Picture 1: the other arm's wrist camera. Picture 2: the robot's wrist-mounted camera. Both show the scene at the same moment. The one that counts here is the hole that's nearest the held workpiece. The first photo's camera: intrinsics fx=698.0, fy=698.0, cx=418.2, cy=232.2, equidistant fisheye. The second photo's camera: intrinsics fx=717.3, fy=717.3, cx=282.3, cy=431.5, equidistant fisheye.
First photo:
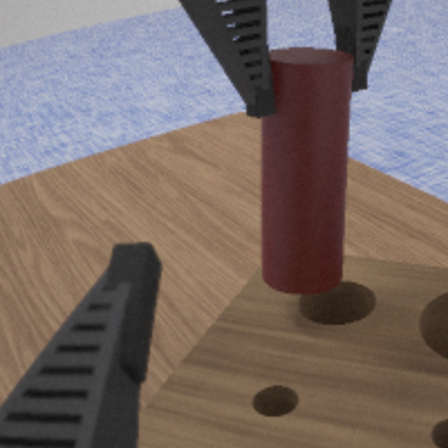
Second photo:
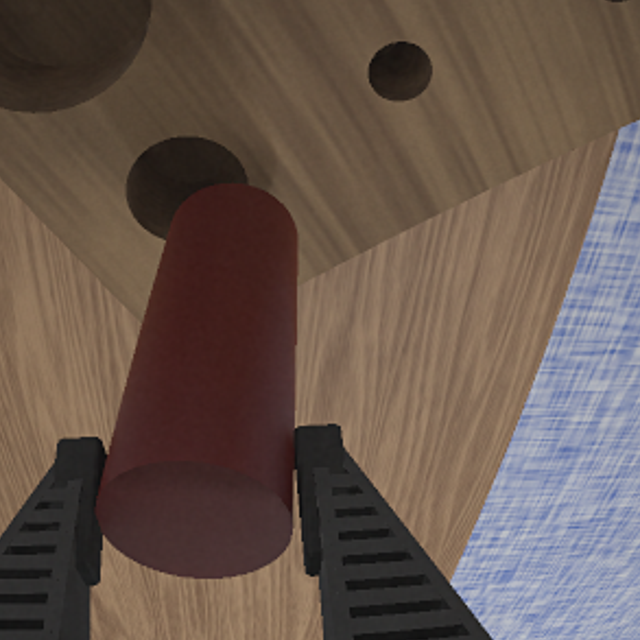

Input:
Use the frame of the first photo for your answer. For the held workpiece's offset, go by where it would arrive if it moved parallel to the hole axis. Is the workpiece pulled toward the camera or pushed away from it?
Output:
pulled
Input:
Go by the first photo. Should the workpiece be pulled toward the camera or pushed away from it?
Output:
pushed
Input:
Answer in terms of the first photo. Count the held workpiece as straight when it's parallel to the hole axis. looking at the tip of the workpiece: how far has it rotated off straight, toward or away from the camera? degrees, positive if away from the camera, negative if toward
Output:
-3°
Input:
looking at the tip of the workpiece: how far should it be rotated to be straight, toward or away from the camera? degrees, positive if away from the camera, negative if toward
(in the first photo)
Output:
+3°
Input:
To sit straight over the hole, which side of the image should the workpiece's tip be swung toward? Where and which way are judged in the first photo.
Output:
Right
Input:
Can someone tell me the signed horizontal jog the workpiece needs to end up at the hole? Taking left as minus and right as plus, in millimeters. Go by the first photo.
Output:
+12.0 mm
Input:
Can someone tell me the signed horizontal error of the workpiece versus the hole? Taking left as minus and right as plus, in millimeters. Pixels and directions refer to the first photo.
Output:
-12.0 mm
